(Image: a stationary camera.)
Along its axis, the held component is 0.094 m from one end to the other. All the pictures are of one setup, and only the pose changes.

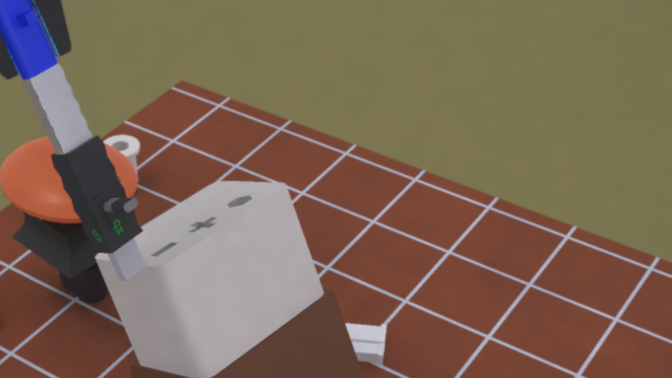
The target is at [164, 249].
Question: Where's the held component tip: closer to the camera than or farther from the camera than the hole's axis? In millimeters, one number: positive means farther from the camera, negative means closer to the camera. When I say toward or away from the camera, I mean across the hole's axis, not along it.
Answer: -16
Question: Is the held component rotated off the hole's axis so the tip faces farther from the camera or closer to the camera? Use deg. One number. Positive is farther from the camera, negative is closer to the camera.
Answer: 1
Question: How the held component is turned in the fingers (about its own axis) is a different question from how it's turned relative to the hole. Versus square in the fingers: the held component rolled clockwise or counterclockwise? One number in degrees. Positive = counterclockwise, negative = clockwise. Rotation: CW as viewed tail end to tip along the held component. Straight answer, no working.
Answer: 27
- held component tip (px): [133, 273]

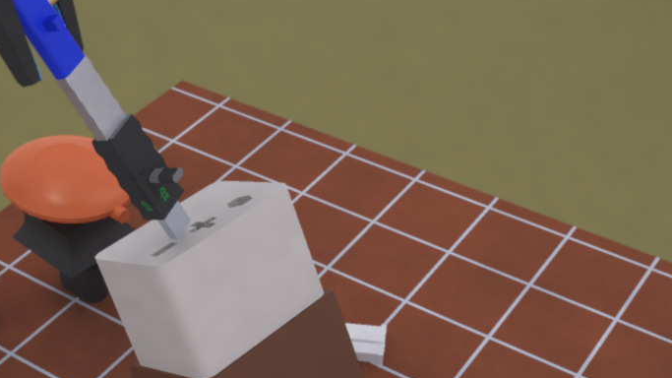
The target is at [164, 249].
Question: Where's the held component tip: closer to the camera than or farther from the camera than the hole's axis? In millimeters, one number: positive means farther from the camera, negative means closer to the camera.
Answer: 5
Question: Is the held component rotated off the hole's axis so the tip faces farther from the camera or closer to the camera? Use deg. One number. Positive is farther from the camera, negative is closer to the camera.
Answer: 14
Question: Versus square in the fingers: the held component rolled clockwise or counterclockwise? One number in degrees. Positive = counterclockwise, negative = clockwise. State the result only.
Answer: -12
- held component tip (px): [181, 230]

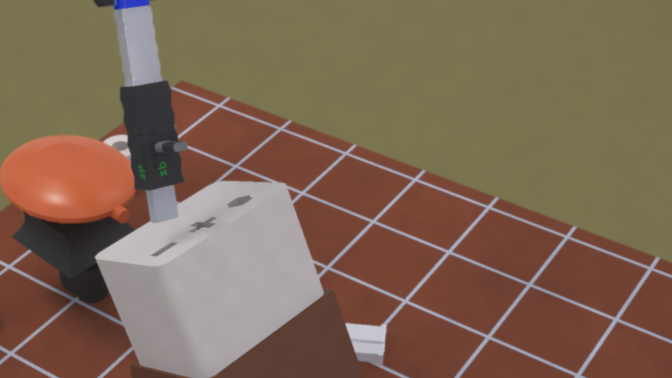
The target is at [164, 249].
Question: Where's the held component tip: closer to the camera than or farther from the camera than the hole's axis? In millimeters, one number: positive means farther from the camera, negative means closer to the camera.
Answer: 4
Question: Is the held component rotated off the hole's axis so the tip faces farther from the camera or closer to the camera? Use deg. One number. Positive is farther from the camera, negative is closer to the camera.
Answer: -7
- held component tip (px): [164, 219]

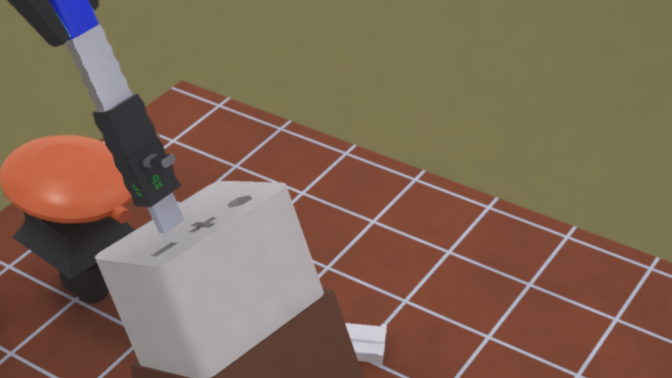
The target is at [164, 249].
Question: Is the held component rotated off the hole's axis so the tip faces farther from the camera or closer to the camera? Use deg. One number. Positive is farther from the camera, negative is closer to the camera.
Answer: 2
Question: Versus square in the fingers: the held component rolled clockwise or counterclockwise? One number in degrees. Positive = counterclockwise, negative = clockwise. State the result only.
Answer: -18
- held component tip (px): [172, 226]
